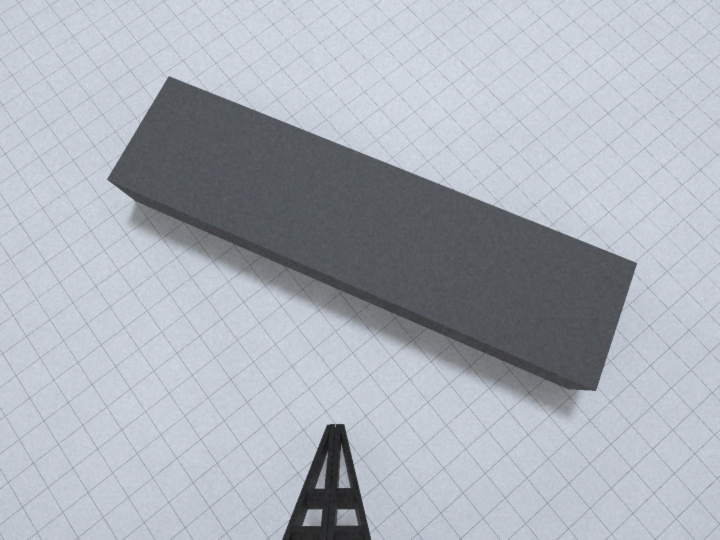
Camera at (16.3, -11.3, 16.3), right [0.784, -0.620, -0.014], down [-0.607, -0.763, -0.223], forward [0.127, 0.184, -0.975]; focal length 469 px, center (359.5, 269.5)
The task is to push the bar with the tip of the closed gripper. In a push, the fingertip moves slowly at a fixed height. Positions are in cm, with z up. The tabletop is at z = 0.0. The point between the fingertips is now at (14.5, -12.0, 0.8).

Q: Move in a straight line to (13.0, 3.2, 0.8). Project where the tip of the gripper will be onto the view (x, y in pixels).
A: (52, 118)

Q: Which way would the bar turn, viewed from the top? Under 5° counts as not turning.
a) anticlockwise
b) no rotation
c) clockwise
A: b

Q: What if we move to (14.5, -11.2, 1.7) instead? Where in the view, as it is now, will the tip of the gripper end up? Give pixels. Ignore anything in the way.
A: (317, 412)
